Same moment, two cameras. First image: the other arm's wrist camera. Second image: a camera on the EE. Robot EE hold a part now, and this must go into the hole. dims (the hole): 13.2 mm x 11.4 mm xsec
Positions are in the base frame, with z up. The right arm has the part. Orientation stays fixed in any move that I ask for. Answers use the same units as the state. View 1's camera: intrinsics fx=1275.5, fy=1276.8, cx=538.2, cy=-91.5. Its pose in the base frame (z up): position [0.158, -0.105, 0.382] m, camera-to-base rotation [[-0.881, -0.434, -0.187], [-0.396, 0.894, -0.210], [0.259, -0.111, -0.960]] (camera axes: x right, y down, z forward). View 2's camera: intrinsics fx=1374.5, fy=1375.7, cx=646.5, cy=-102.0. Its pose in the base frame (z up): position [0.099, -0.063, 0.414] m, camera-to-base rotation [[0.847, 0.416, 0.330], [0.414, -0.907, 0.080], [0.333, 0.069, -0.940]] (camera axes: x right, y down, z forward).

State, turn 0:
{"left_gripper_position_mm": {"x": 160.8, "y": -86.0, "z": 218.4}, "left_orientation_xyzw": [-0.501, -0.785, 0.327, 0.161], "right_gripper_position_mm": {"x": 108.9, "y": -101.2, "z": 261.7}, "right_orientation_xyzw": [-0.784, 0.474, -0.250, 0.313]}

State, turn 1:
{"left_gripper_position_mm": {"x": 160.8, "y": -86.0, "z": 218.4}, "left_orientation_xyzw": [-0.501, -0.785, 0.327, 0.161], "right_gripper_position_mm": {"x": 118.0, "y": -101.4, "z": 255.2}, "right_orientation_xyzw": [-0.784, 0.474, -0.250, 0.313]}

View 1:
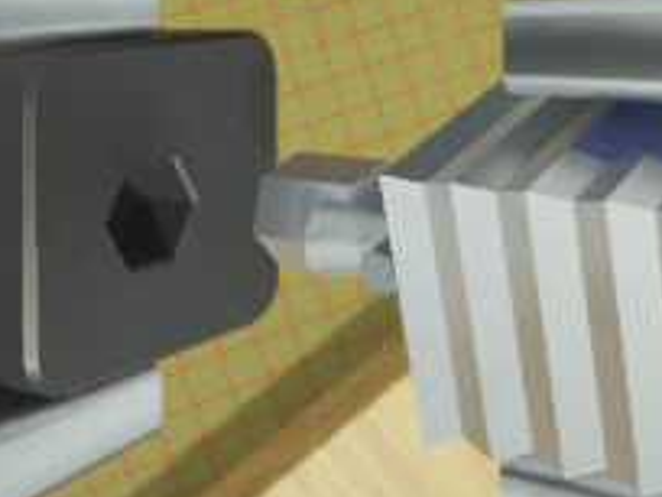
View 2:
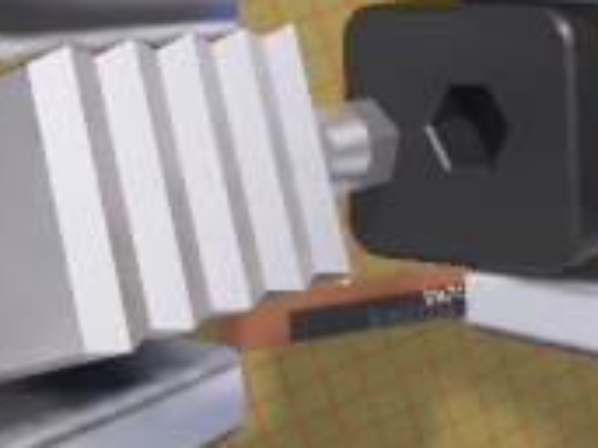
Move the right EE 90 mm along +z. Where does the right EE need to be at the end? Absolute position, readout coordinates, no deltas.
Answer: {"x": 118.0, "y": -101.4, "z": 345.2}
